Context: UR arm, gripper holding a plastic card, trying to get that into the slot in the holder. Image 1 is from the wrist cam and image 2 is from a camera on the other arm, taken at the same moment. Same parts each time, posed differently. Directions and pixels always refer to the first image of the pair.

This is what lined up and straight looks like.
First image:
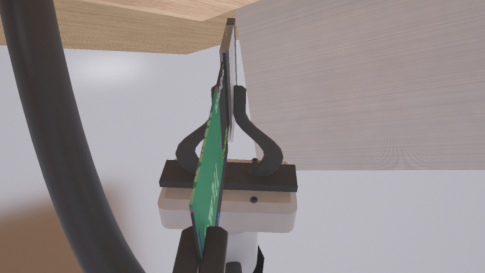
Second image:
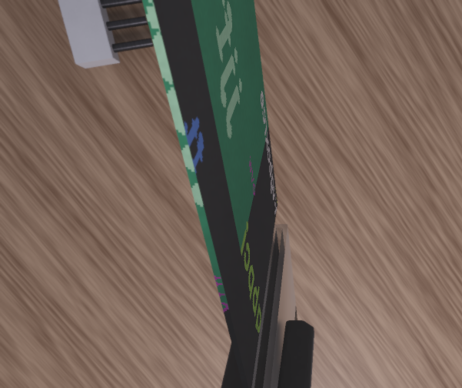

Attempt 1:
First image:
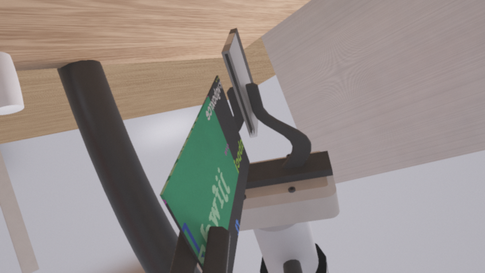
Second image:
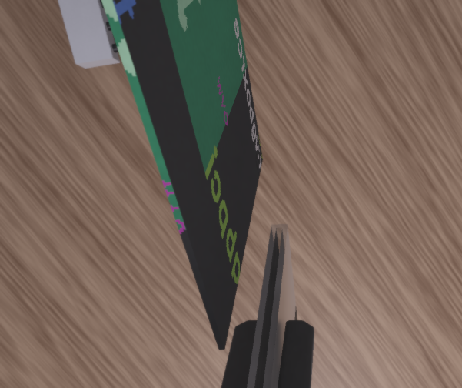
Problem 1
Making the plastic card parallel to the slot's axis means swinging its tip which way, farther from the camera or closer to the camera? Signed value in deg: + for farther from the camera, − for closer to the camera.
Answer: -0.1
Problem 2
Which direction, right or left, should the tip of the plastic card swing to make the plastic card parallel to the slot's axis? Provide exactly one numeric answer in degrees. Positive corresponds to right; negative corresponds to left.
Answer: -2.1
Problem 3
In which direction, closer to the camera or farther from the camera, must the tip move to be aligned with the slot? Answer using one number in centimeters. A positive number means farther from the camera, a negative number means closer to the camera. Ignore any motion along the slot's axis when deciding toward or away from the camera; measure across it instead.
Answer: -0.23
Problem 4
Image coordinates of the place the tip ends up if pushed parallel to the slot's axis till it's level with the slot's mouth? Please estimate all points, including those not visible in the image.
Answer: [238, 100]
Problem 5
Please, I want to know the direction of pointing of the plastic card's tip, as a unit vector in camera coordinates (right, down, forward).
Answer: [0.07, -0.51, 0.86]
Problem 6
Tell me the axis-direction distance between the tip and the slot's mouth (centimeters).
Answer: 2.48

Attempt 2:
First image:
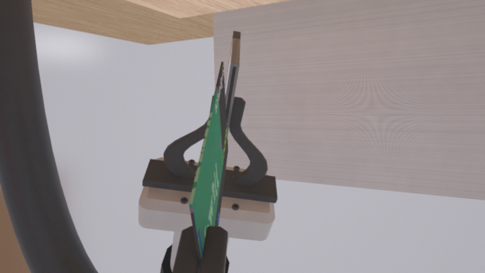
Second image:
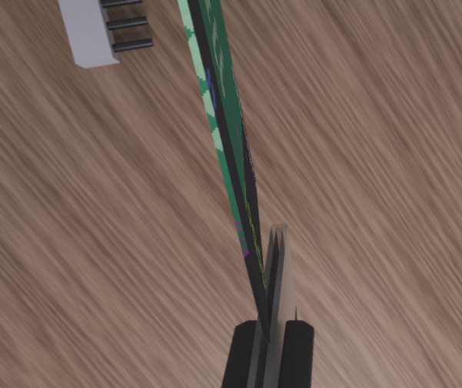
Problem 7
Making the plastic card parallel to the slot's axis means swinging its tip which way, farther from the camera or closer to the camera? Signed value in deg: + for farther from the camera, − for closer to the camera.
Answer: 0.8
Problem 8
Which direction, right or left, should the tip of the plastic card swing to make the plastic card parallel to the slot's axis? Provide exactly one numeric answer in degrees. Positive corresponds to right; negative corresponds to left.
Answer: -2.3
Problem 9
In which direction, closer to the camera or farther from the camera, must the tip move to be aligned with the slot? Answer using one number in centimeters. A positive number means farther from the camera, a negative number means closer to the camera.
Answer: 0.83
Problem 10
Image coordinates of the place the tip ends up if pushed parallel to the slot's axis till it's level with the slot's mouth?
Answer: [226, 97]
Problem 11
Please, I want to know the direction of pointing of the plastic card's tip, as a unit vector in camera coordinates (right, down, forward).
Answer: [0.01, -0.60, 0.80]
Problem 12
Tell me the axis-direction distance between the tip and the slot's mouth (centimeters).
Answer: 1.18

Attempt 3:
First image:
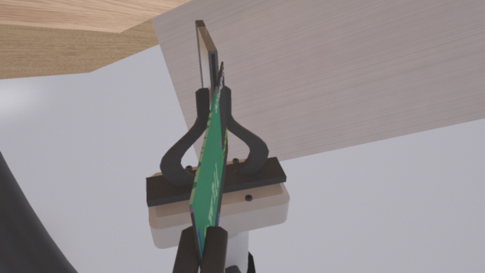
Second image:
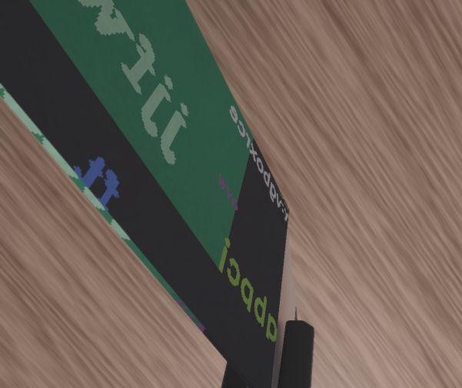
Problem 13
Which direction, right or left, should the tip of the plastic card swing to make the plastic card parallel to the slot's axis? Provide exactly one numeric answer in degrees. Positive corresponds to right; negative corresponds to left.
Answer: -16.4
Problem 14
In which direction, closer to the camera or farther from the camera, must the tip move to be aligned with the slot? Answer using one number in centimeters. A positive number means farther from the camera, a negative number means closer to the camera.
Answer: -0.14
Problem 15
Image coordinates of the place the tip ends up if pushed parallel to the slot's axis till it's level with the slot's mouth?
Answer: [222, 102]
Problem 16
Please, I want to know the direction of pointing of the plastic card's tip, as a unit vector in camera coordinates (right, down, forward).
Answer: [0.01, -0.60, 0.80]
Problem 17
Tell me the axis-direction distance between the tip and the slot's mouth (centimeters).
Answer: 0.71

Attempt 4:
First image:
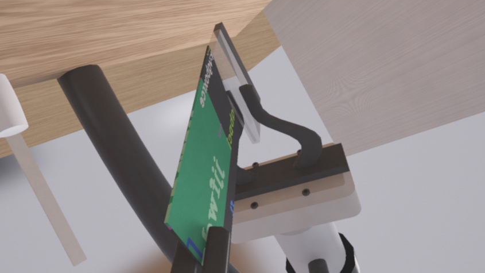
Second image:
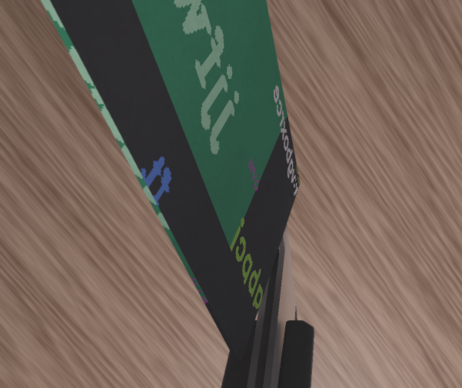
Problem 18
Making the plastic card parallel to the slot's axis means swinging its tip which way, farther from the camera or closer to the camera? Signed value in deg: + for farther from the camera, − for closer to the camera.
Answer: 8.5
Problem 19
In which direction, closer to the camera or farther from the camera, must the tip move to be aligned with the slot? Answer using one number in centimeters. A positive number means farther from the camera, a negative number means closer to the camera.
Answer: 0.91
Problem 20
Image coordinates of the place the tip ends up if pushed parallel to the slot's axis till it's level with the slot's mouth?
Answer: [226, 87]
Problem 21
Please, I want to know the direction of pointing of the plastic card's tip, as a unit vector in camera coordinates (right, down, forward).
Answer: [0.02, -0.71, 0.71]
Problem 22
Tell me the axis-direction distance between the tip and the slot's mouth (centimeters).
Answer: 0.48
